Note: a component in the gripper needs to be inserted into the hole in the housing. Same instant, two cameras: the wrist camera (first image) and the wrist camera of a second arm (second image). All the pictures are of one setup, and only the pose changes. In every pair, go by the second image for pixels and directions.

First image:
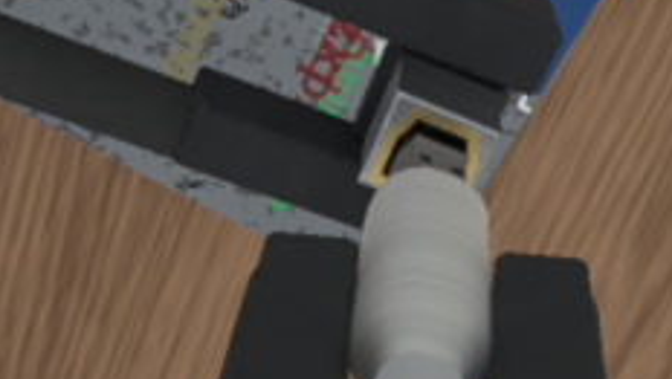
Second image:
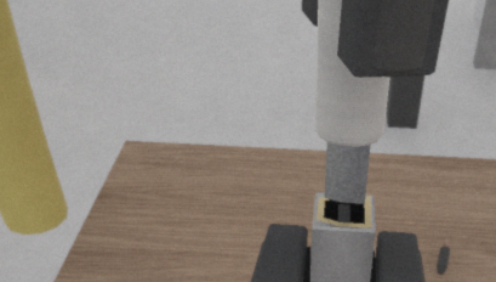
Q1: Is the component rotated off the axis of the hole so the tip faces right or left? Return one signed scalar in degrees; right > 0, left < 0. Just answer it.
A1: 0
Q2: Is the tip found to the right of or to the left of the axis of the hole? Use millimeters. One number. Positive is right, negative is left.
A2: -0.2

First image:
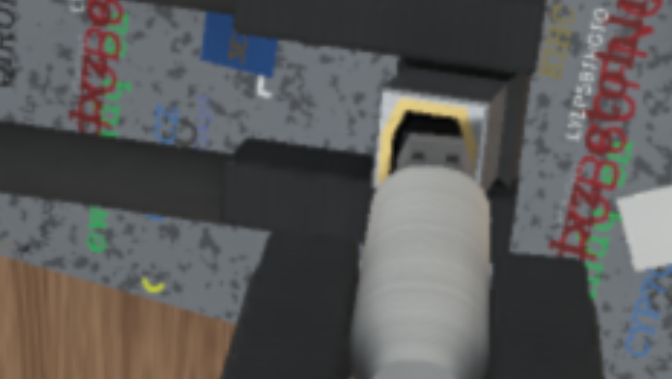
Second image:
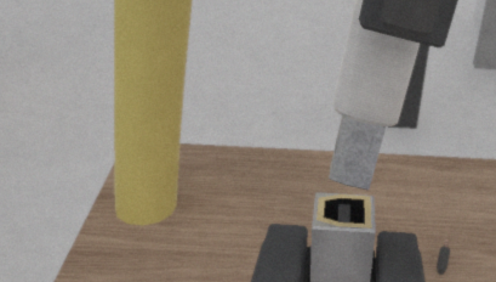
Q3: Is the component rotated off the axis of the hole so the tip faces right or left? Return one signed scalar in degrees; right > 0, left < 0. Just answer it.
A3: -10
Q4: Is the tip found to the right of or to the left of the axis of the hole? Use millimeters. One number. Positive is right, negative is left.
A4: 0.4

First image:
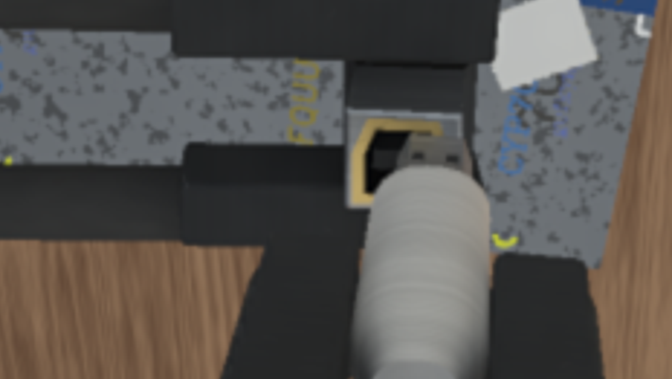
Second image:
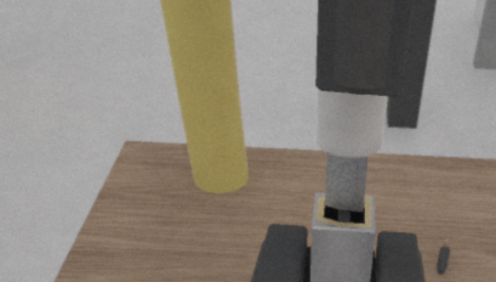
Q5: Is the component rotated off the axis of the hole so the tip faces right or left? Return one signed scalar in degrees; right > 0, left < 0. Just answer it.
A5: 0

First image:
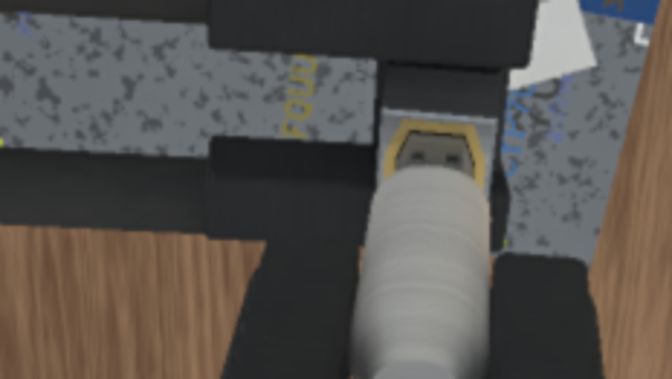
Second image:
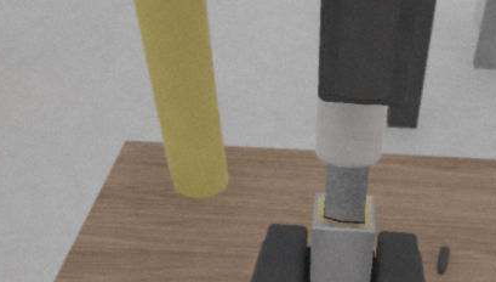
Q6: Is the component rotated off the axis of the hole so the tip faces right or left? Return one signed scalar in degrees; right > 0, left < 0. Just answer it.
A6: 0
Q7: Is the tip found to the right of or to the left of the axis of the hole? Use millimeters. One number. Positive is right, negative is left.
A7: 0.0

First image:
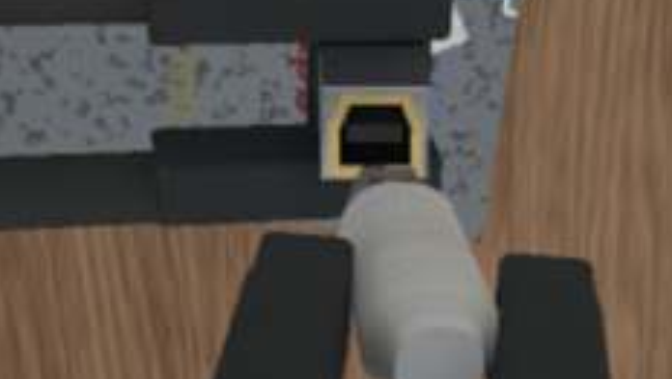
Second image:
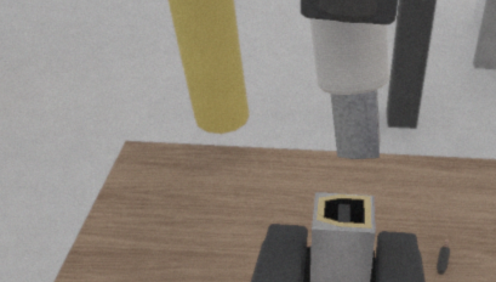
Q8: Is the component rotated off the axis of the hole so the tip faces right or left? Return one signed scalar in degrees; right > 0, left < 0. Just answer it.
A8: 9
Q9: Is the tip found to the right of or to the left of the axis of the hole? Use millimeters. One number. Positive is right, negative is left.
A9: 1.8

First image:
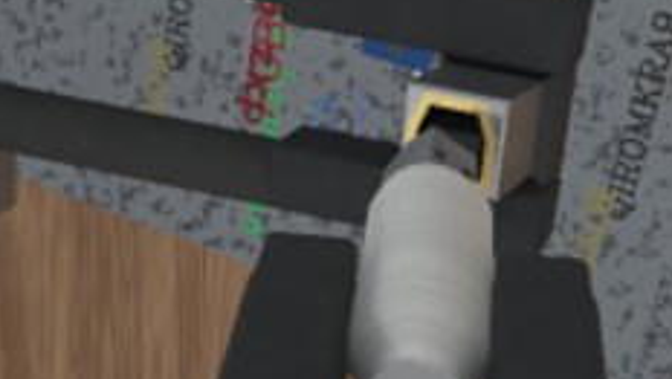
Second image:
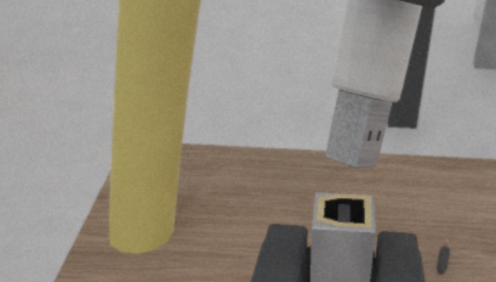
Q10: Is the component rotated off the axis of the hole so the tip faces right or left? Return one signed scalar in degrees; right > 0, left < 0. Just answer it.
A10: -8
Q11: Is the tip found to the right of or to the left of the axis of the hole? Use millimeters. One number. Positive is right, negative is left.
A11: 0.3
